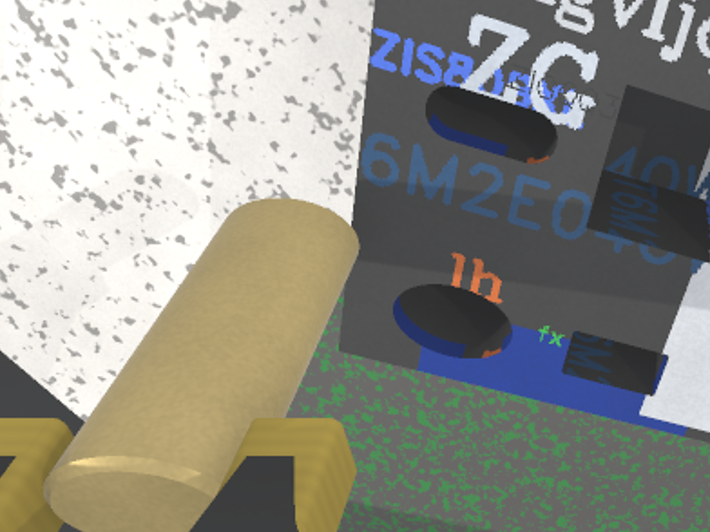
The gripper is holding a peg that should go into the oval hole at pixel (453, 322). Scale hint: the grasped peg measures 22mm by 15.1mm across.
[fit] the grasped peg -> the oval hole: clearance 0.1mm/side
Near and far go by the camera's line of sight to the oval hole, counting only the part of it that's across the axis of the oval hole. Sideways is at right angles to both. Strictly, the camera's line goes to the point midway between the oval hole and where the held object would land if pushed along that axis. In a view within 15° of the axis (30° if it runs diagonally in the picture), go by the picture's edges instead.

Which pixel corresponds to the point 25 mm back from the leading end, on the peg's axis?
(242,326)
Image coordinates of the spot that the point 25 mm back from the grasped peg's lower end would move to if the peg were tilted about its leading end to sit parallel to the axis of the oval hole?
(237,315)
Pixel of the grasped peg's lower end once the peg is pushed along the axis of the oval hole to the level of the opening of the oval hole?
(307,216)
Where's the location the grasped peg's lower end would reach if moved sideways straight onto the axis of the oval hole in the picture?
(445,344)
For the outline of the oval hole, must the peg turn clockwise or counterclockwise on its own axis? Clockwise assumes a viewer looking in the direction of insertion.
clockwise
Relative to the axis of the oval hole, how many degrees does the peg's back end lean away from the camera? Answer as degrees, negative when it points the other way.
3.4
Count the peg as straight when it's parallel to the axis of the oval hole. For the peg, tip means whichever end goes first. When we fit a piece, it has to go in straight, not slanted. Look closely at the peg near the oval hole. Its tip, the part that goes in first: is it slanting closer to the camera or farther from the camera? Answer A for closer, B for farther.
A
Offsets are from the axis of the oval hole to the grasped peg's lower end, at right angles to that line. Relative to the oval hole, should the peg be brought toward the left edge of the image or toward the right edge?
It should be brought toward the right edge.
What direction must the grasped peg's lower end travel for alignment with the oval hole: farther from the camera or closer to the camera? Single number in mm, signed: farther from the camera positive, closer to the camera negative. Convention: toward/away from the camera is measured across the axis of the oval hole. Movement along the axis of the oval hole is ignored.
5.9
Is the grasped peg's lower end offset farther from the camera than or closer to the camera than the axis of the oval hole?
closer
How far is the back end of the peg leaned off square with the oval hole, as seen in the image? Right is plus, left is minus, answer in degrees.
2.7°
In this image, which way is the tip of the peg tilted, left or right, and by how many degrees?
Left, 2.7 degrees
